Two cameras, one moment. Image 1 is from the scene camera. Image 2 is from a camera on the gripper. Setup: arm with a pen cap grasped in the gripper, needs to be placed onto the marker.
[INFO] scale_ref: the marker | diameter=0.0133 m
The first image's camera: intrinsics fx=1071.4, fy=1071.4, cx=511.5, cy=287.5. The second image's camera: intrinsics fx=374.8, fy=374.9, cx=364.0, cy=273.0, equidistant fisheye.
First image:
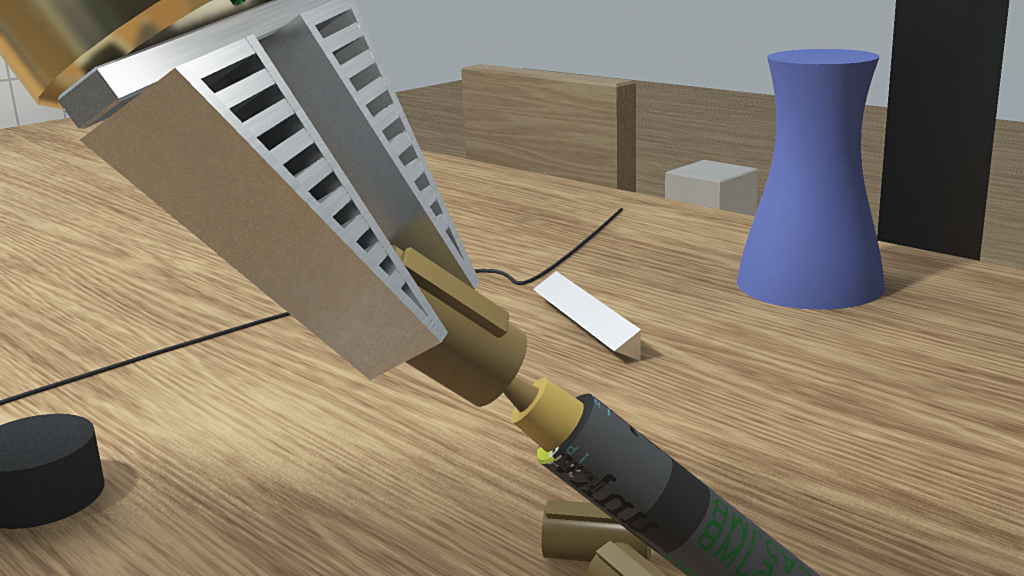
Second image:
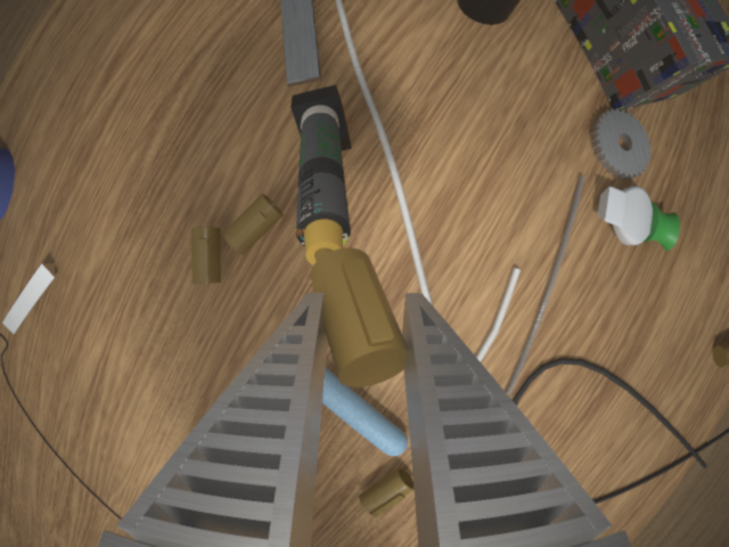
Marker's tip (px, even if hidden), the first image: (505, 381)
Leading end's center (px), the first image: (499, 368)
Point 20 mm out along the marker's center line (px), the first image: (433, 325)
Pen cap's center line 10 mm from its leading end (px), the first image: (462, 344)
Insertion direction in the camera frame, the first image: [0.76, 0.61, 0.21]
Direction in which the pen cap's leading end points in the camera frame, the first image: [0.77, 0.52, 0.37]
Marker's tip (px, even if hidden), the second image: (325, 270)
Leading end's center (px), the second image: (341, 270)
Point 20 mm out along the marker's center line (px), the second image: (328, 324)
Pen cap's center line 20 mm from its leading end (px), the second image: (359, 324)
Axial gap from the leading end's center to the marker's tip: 4.5 mm
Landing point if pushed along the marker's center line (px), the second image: (340, 259)
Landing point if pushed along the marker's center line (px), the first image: (515, 381)
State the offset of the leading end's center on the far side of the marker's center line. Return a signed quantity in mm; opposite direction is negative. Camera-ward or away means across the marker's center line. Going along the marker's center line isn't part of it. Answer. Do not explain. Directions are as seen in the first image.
-6.5
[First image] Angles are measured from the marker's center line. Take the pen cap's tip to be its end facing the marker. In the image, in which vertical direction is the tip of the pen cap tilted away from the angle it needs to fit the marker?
Up
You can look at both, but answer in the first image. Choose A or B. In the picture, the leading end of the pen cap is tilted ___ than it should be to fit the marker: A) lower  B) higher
B
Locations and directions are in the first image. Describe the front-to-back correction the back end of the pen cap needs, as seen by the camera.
Leaning away from the camera
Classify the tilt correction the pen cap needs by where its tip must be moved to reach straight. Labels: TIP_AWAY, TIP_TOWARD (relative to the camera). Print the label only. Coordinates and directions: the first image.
TIP_TOWARD
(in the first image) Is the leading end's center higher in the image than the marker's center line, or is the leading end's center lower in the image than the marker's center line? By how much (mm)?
1.4 mm higher
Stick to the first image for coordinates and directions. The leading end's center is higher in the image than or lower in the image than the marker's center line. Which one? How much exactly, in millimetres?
1.4 mm higher
